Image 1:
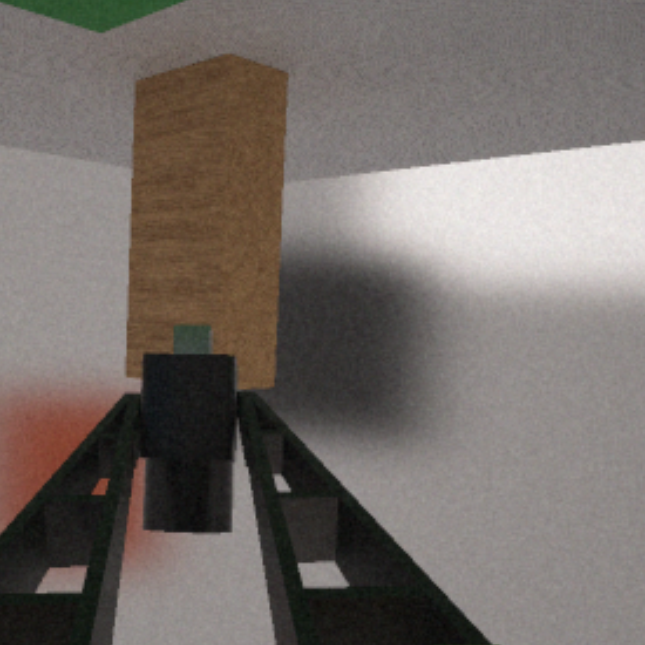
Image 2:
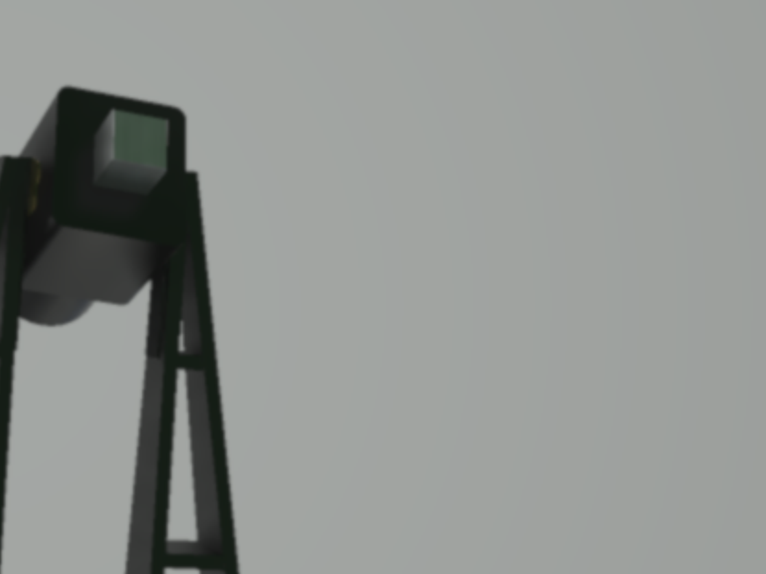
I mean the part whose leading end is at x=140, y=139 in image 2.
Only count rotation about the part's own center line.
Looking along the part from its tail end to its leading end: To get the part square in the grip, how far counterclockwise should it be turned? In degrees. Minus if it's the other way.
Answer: -5

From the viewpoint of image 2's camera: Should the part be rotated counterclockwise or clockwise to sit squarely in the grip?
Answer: Counterclockwise

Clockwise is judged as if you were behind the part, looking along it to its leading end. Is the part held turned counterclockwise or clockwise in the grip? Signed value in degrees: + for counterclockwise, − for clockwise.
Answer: 5
